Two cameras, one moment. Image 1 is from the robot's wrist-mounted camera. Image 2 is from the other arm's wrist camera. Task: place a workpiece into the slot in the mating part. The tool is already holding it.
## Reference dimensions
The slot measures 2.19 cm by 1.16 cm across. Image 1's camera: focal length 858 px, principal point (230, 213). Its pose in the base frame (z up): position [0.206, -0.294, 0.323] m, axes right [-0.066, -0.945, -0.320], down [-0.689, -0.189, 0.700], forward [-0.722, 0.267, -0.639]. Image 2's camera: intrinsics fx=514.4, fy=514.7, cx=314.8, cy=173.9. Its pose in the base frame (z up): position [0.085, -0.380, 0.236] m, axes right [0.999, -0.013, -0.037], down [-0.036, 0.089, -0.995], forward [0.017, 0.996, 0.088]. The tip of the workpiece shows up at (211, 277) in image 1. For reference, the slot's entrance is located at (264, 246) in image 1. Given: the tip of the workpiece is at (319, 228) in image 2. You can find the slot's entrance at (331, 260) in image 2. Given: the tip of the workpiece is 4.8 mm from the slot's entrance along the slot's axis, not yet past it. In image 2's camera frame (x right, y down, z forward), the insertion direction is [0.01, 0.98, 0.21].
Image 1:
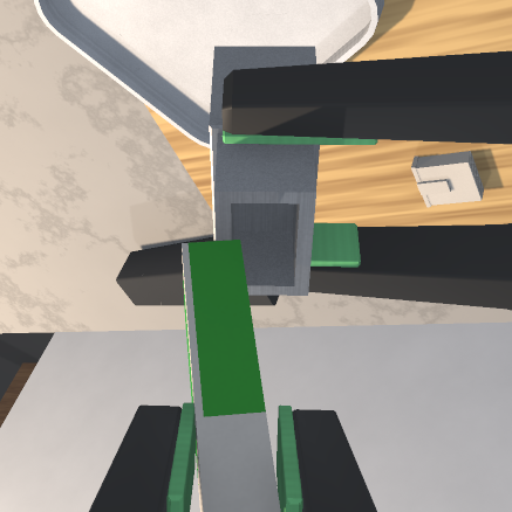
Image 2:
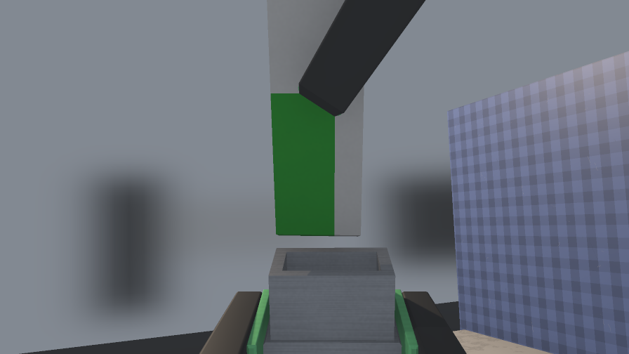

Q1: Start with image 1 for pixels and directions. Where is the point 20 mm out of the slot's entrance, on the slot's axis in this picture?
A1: (264, 337)

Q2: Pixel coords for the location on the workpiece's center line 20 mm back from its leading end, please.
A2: (221, 371)

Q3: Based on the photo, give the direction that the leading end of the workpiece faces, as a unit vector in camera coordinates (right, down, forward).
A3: [-0.10, -0.70, 0.70]

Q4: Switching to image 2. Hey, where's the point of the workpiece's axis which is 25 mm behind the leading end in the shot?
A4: (318, 130)

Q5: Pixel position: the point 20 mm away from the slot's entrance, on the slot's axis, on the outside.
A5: (331, 176)

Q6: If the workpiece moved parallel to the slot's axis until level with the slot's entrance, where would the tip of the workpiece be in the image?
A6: (319, 246)

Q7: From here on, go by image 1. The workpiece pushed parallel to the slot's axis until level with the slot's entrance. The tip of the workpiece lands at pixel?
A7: (212, 257)

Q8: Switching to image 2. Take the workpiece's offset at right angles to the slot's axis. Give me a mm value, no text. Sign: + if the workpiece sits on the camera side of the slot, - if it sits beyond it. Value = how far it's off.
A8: -9.4

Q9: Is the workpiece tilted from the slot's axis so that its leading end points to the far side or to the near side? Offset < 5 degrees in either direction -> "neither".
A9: Far side

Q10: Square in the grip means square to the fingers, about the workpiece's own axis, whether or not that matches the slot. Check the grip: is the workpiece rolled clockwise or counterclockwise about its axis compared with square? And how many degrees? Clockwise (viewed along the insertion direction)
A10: 0.0 degrees

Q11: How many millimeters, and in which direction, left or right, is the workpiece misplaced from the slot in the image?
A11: 2.9 mm, left

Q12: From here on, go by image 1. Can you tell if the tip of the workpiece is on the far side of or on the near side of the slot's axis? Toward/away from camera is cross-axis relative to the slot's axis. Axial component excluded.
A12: Far side

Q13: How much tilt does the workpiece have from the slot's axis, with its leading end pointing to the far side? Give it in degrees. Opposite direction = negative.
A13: 0.5
